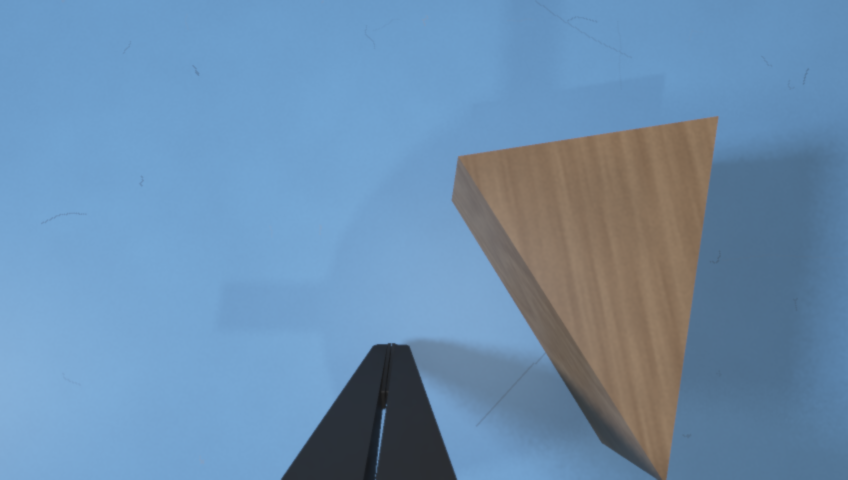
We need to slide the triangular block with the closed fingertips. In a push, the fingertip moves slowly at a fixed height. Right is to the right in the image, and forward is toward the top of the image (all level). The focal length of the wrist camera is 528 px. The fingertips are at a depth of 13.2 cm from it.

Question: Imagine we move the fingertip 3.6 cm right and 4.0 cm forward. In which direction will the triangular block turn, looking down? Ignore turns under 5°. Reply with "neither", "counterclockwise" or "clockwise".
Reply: clockwise

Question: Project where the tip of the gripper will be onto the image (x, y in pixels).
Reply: (531, 193)
